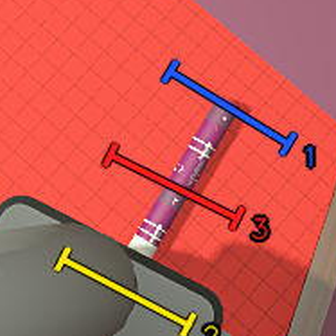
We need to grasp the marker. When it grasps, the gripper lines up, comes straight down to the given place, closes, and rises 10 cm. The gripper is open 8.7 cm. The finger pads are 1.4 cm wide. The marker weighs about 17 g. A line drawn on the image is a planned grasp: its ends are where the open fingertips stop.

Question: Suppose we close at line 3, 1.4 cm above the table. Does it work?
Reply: No.
